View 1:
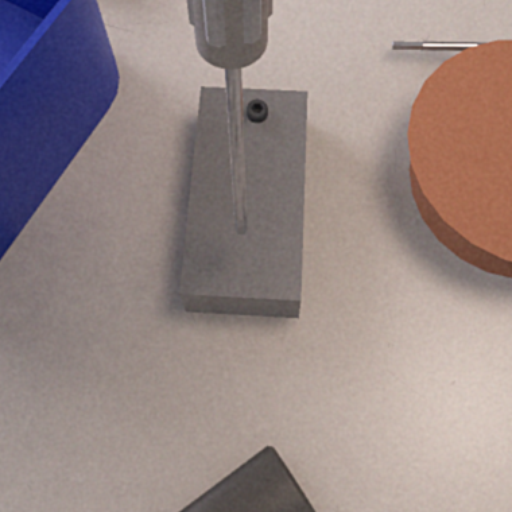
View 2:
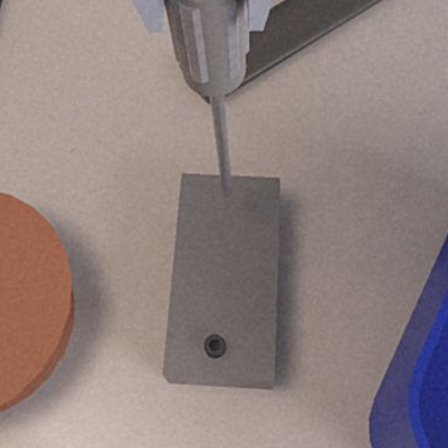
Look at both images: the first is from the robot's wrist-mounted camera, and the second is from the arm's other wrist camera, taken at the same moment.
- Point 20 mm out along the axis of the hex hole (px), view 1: [256, 74]
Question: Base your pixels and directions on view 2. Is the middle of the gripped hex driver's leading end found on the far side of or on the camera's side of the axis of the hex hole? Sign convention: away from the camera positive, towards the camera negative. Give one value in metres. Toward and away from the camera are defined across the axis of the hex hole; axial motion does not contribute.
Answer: 0.0412
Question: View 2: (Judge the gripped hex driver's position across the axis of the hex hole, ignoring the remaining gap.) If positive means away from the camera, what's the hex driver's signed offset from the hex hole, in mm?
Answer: +41.2 mm
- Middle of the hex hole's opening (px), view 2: [214, 345]
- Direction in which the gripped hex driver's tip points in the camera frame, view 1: [0.01, 0.55, 0.84]
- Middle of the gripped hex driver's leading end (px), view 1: [241, 230]
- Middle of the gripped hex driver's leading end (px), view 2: [227, 192]
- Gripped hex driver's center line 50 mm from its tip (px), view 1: [236, 132]
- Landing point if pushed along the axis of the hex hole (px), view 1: [242, 246]
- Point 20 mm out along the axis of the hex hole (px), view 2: [211, 331]
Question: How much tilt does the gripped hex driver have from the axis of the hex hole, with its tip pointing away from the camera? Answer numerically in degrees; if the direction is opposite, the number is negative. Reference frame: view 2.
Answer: 4.0
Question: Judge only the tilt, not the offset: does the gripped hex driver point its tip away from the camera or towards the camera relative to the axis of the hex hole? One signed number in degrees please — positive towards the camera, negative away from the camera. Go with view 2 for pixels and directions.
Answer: -4.0
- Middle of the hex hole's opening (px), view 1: [257, 107]
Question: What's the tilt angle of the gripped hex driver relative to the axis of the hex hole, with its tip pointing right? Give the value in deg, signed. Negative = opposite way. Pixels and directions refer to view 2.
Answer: 0.9
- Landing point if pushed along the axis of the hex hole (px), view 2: [228, 208]
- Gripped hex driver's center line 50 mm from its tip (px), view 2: [220, 129]
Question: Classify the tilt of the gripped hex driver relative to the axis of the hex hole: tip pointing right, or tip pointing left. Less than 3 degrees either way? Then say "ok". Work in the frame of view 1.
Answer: ok
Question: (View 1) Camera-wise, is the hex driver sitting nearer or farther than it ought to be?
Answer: nearer
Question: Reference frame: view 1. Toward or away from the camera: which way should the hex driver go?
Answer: Away from the camera
